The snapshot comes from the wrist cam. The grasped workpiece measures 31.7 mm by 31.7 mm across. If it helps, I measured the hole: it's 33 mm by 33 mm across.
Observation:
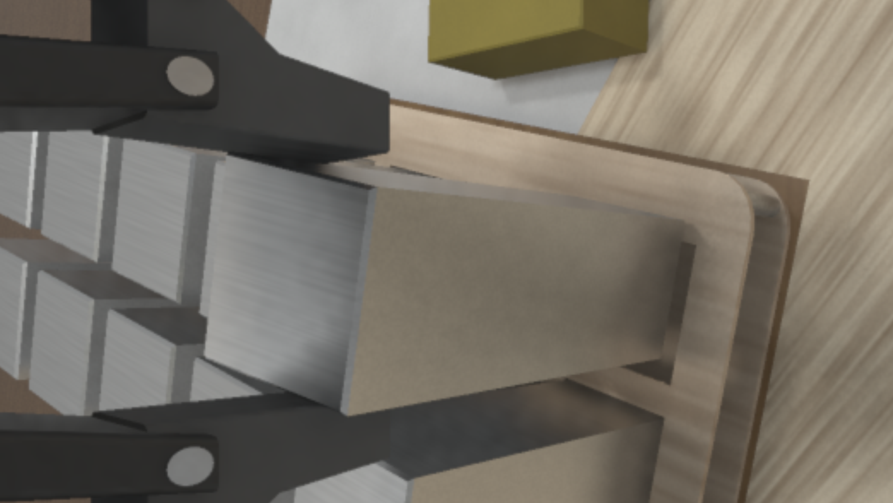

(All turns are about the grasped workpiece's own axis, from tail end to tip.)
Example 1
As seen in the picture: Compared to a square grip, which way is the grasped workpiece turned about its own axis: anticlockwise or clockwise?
clockwise
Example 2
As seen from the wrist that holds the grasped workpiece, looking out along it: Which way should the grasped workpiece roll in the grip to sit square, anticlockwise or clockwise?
anticlockwise
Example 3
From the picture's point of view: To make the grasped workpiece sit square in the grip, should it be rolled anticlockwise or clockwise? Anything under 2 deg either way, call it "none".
anticlockwise
